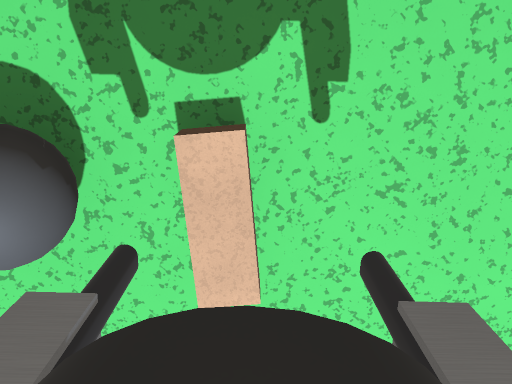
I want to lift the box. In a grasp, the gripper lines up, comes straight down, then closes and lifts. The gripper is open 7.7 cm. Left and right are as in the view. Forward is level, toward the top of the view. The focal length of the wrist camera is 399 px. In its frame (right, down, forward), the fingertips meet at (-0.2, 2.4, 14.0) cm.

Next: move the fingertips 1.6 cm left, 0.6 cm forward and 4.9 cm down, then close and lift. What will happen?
The fingers miss it, and close on air.
